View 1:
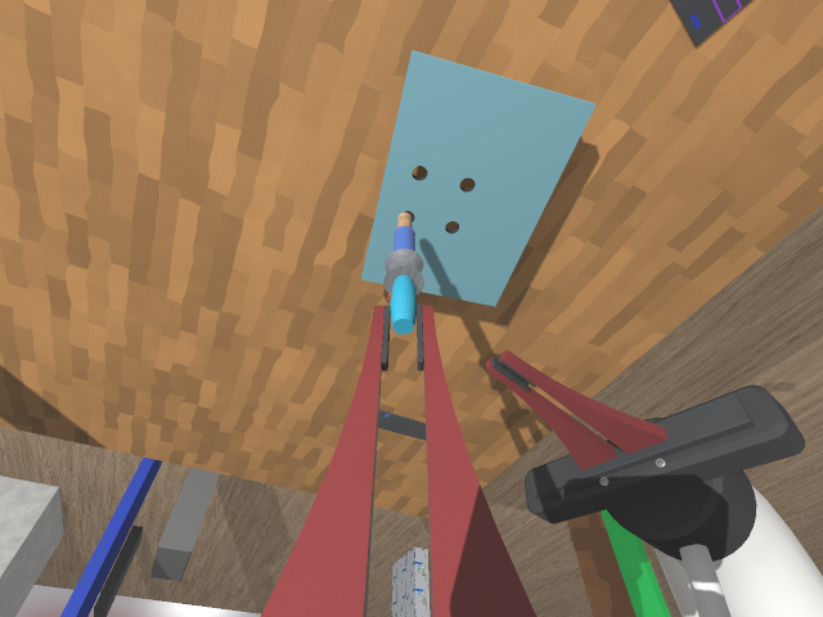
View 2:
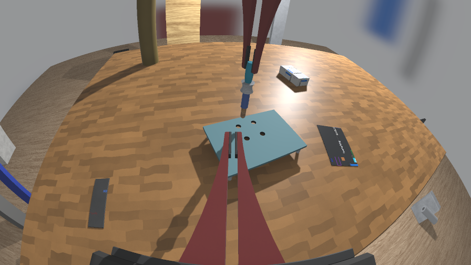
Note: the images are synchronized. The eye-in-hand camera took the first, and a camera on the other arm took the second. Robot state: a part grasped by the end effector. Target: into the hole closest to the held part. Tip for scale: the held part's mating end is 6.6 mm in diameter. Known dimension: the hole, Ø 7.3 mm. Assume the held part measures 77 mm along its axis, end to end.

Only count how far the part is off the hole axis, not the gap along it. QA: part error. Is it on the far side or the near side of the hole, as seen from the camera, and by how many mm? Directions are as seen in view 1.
Near side, 7 mm
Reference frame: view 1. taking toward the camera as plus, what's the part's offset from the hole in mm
+7 mm
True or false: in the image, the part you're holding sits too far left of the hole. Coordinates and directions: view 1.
True
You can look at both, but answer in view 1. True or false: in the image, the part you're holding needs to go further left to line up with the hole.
False
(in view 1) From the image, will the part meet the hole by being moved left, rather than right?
No
